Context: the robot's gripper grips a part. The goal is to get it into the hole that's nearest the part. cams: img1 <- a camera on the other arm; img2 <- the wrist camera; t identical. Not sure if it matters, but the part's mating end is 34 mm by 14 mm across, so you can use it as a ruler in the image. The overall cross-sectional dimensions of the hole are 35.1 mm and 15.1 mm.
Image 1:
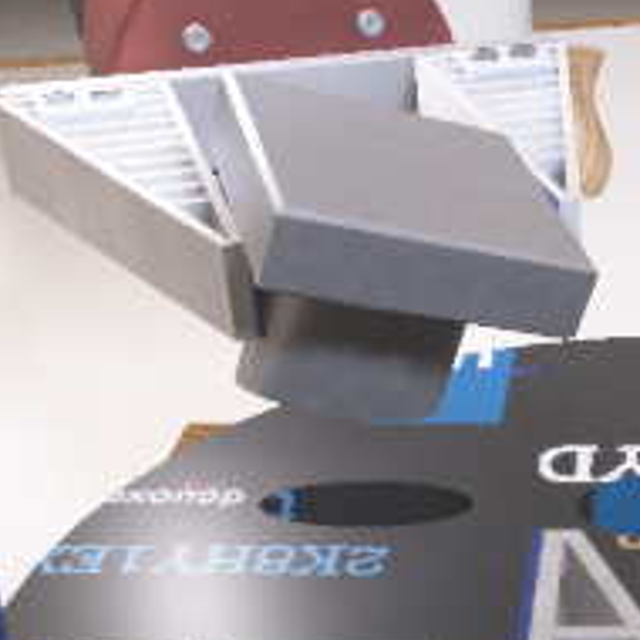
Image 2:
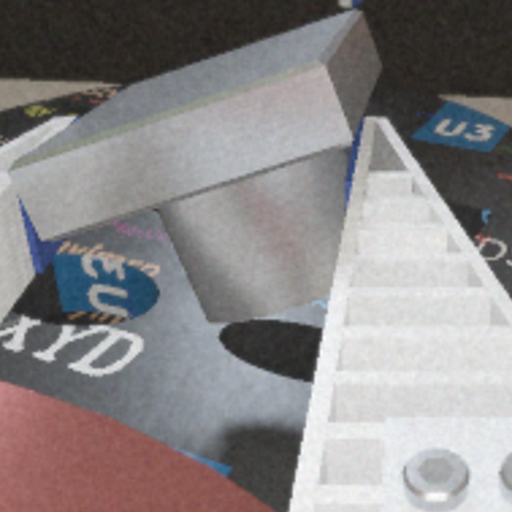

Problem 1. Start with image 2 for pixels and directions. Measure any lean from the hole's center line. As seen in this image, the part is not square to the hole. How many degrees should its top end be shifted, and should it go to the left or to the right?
17 degrees, to the right

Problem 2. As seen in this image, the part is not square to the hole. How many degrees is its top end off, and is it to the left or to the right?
17 degrees, to the left

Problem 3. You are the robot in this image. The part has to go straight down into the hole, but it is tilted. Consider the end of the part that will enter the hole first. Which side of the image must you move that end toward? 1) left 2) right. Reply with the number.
1

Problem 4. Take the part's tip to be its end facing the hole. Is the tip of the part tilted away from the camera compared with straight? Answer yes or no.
no

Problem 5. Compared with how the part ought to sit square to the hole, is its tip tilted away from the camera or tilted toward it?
Toward it

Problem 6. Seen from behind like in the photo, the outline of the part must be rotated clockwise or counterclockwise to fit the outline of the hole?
clockwise

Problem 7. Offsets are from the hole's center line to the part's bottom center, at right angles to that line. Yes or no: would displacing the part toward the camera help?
No

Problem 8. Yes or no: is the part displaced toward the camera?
Yes
